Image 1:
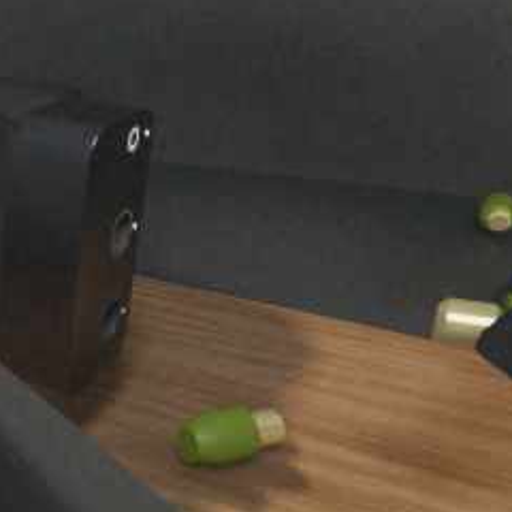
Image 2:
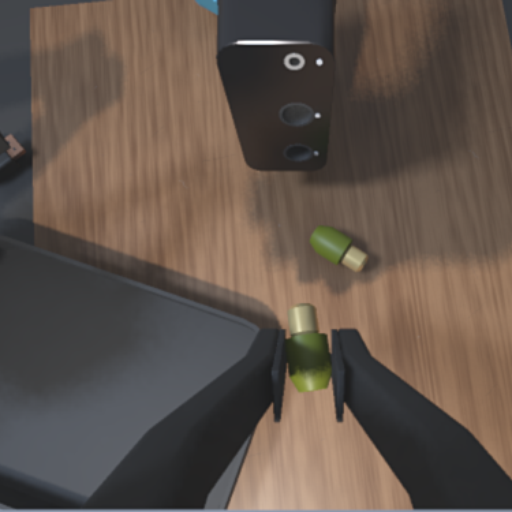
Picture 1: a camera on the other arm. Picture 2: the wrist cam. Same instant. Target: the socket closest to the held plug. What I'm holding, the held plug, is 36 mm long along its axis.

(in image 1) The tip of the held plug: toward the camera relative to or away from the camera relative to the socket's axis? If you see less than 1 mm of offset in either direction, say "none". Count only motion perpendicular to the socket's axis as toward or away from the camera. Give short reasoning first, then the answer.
Image 1: tip at (435, 320), socket at (121, 234)
Image 2: tip at (301, 305), socket at (296, 115)
Let g be the gap along the axis, d the offset away from image 1's camera, and s the offset downward in image 1
s ≈ 2.4 mm
In image 1 it looks 81.3 mm out along the axis: 0.94 g + 0.35 d = 81.3
In image 2 it looks 2.2 mm across the axis (right is positive): 0.94 d - 0.35 s = 2.2
Solving: g = 85.3 mm, d = 3.2 mm
So: Away
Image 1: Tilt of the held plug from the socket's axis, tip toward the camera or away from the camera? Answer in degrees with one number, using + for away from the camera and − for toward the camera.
-6
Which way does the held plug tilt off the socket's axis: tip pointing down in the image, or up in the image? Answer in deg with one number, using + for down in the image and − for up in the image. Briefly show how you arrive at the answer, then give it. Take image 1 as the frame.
Tip at (435, 320)
10 mm back along its center line: (481, 327)
If it were straight, that would be at (480, 331)
The difference has a component of 4.4 px up in the image
At about 4.04 px/mm, that's 4.4 / 4.04 = 1.1 mm
Its rear end leans asin(1.1 / 10) = 6° that way, so its tip points down in the image
So: 6
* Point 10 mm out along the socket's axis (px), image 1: (152, 241)
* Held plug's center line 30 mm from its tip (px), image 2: (311, 376)
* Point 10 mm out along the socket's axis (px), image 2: (296, 136)
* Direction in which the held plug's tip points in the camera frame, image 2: [-0.14, -0.97, 0.19]
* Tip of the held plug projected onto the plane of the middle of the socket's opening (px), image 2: (301, 120)
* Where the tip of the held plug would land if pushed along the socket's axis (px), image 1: (122, 242)
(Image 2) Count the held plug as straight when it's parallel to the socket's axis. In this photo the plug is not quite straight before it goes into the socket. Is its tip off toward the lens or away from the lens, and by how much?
Away from the lens, 4°
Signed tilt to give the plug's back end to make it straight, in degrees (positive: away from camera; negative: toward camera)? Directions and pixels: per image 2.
+4°
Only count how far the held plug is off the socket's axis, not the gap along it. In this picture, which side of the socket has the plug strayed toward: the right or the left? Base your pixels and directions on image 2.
It has strayed toward the right.
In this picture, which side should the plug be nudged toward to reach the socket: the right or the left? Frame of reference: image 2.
It should be nudged toward the left.
